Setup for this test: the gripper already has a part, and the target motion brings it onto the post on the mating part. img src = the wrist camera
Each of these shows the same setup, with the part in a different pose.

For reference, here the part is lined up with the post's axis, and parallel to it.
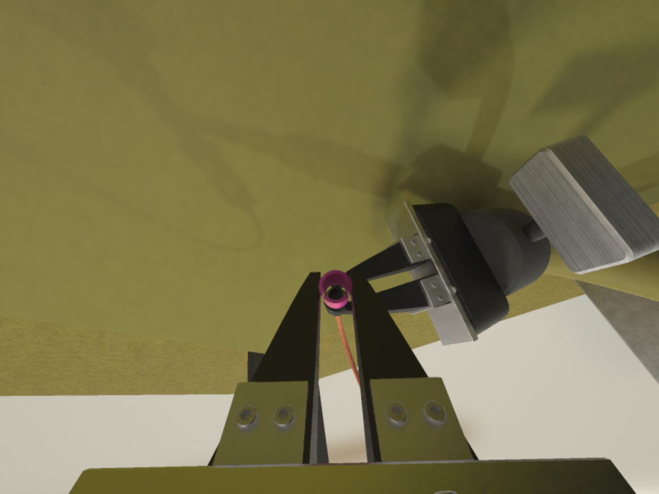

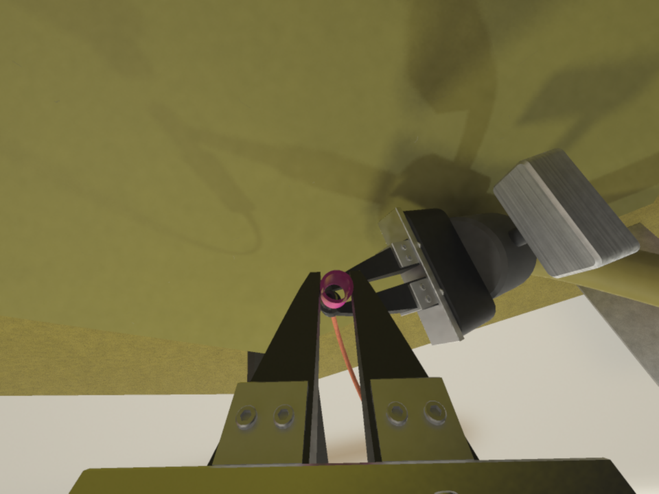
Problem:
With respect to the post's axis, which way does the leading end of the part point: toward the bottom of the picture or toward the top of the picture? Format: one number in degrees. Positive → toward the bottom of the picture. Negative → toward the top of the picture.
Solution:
0
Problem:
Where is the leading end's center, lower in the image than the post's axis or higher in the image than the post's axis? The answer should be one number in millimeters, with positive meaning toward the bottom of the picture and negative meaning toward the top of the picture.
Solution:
-0.3
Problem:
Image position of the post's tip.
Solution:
(328, 297)

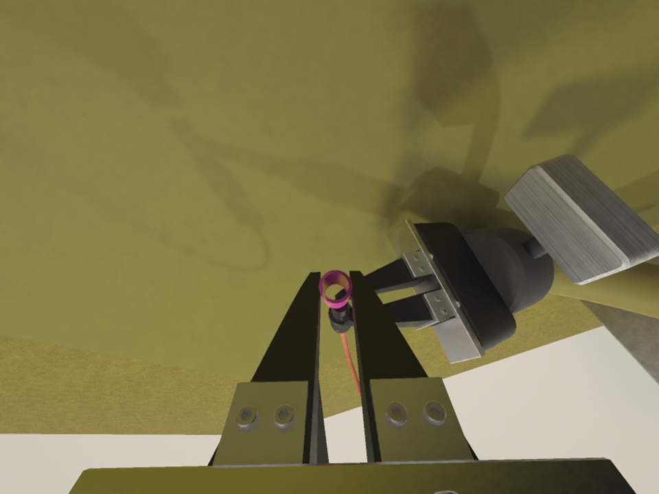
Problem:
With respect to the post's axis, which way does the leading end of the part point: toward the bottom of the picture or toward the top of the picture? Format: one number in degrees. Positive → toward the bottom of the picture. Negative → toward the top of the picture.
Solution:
-7
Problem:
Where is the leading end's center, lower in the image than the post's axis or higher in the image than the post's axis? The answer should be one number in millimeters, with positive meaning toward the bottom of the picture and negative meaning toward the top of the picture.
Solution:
-3.5
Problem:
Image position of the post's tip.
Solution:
(340, 304)

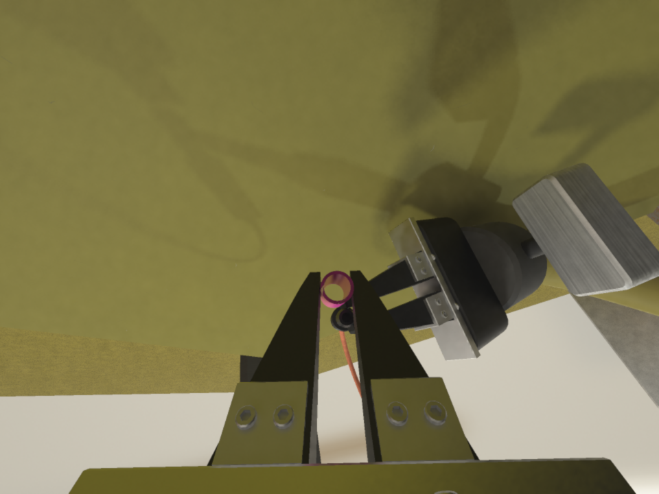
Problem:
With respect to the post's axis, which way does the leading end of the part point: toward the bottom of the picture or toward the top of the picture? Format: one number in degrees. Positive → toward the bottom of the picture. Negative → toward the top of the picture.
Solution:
-1
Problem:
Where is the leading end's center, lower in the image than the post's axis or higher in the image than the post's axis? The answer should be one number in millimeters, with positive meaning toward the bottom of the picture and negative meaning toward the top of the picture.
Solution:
-10.3
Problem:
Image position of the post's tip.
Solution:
(346, 317)

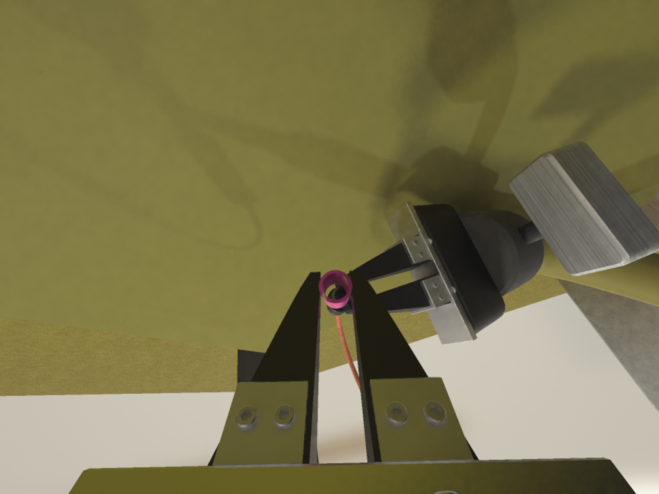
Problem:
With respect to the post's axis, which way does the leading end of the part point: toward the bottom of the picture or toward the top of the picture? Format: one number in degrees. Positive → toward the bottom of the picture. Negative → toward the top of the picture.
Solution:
1
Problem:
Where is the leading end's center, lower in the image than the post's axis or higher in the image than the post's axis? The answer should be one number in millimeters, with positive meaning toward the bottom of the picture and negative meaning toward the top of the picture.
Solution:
-0.1
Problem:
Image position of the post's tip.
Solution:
(342, 295)

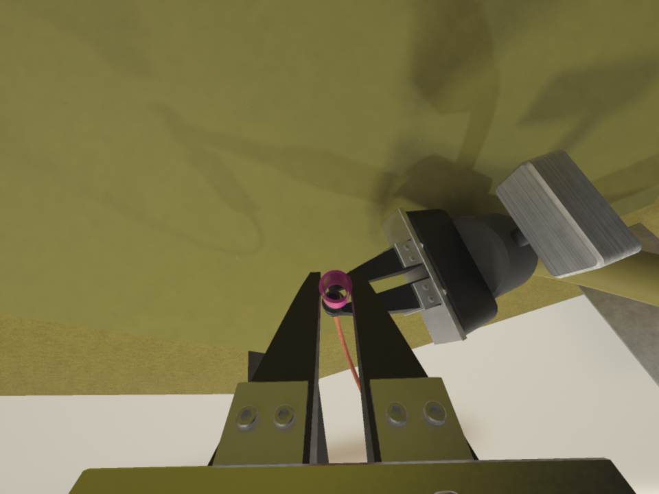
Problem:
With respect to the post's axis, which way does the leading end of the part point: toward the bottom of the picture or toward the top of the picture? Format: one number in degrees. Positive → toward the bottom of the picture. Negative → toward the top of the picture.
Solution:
0
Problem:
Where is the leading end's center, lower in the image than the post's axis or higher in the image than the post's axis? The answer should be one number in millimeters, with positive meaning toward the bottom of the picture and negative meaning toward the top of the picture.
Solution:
-0.1
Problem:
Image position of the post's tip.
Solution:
(332, 297)

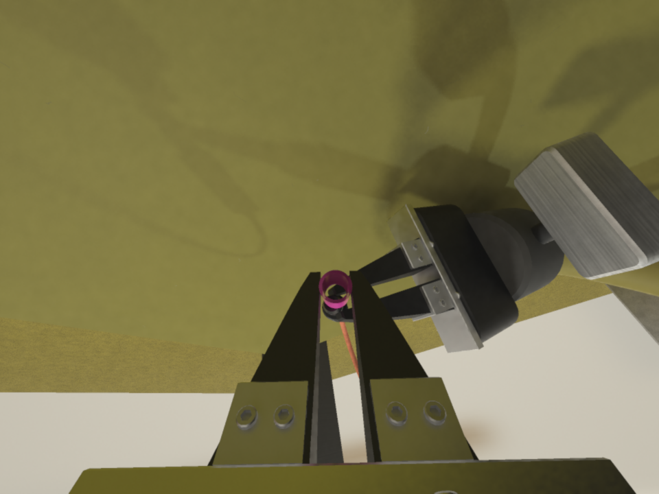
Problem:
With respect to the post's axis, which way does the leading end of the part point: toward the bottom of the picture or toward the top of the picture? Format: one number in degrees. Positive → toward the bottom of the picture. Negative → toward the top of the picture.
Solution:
0
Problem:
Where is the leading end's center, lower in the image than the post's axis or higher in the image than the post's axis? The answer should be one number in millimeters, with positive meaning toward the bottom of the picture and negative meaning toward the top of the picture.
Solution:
-3.9
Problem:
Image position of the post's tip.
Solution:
(331, 303)
